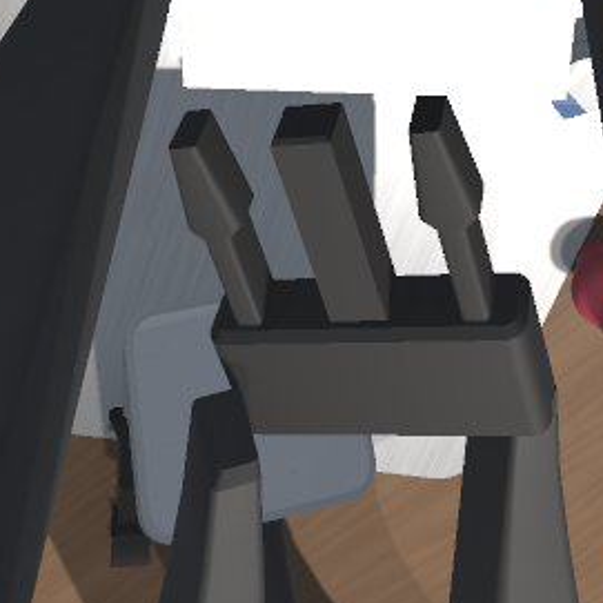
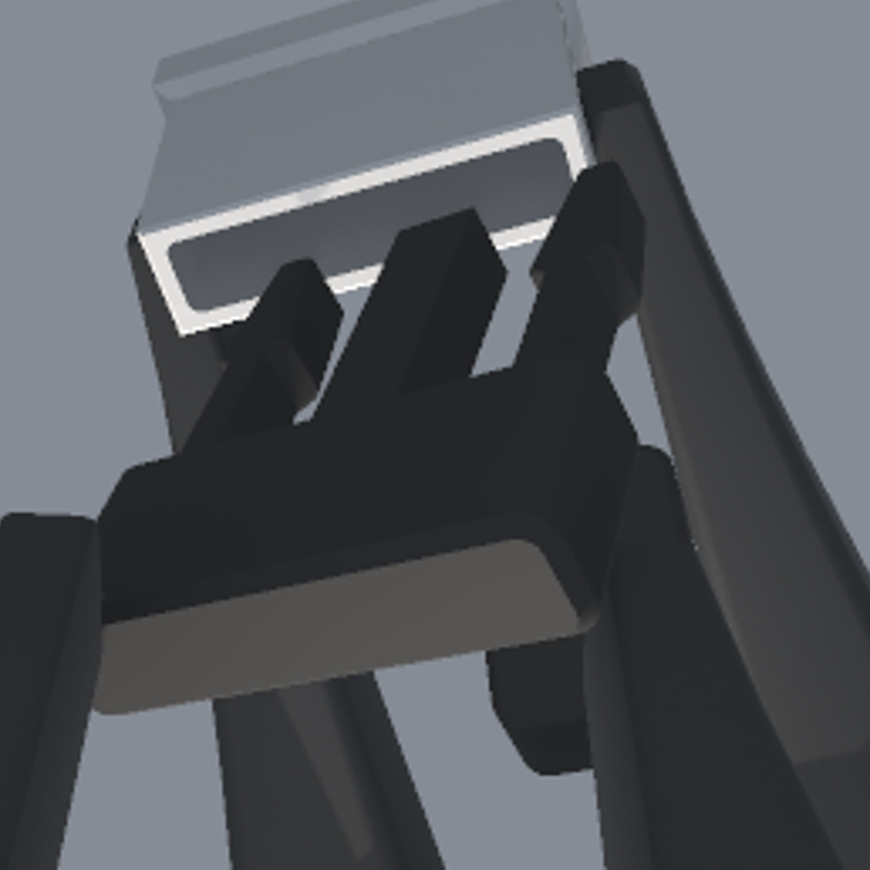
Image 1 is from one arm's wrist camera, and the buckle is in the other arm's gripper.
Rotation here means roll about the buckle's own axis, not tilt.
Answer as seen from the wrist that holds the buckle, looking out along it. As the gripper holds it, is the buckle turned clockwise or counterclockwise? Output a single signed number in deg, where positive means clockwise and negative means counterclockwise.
-30
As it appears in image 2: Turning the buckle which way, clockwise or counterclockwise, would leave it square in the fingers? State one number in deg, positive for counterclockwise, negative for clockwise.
-30
